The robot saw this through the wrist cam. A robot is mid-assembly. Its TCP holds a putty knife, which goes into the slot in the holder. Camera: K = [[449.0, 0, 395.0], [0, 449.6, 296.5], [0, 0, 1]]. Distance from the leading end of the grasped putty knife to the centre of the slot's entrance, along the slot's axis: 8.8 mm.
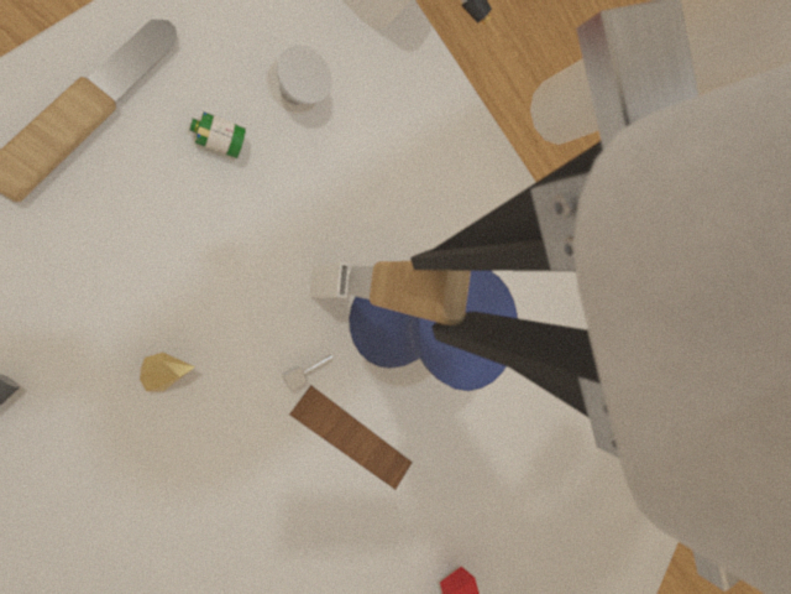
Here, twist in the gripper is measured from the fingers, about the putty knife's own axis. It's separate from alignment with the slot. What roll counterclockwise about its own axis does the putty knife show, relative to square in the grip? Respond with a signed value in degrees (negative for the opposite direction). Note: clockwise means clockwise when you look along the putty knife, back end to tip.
-26
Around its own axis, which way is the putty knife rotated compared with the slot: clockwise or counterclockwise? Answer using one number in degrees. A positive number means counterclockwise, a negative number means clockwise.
0
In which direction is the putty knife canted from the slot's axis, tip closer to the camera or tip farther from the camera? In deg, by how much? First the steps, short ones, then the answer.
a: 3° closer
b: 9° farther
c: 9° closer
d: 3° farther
If it were straight, the putty knife would be seen about 24° from end-on
It's seen about 15° from end-on
Its back end leans 24 - 15 = 9° closer to the camera, so its tip points farther from the camera
Final answer: b
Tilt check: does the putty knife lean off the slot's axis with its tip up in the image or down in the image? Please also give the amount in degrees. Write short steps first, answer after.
Tip at (348, 280)
50 mm back along its center line: (371, 282)
If it were straight, that would be at (384, 277)
The difference has a component of 4.3 px down in the image
At about 1.75 px/mm, that's 4.3 / 1.75 = 2.5 mm
Its back end leans asin(2.5 / 50) = 3° that way, so its tip points up in the image
Final answer: Up, 3°
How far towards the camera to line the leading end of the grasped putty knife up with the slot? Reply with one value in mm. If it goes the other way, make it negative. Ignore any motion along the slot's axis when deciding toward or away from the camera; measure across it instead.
+0.1
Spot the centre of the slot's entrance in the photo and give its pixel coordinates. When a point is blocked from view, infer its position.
(343, 280)
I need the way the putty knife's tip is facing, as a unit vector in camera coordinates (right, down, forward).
[-0.35, -0.06, 0.94]
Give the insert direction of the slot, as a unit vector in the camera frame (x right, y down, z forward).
[-0.50, 0.00, 0.87]
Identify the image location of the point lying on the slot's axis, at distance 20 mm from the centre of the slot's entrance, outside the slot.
(355, 279)
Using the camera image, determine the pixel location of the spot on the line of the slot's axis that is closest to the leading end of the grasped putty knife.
(348, 279)
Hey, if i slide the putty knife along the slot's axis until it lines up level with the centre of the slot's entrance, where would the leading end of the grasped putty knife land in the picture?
(343, 280)
